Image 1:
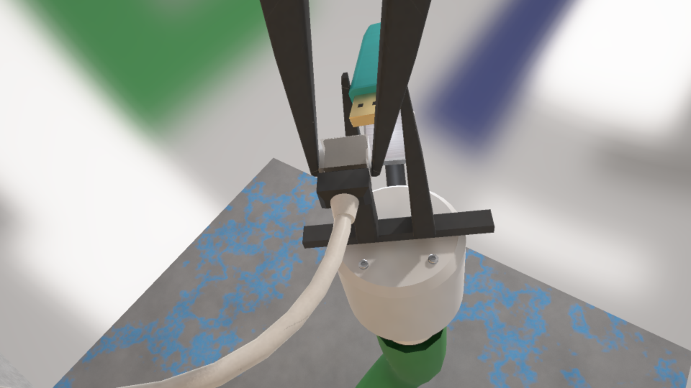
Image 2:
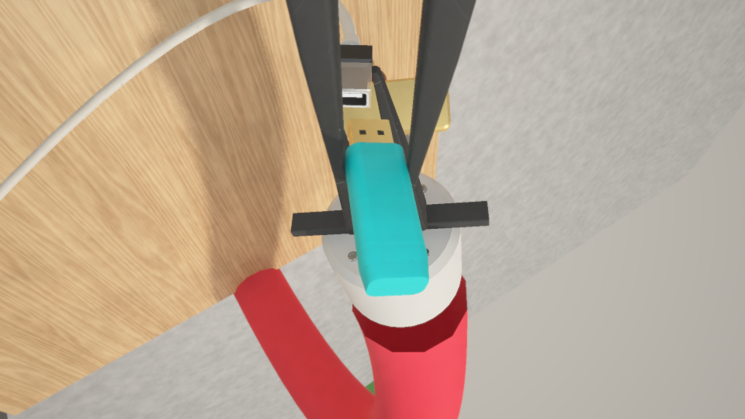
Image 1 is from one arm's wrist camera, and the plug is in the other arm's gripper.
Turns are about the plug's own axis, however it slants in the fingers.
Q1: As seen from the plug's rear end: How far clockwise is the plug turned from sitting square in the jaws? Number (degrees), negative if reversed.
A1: 10
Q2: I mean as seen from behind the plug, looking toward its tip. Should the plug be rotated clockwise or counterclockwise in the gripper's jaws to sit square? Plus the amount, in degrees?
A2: counterclockwise, 10°
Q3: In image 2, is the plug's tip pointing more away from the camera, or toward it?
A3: away
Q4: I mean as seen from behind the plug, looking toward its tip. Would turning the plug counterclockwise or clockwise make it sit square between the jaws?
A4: counterclockwise
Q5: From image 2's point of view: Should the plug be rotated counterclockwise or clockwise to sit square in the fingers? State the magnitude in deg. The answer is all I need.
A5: counterclockwise, 10°
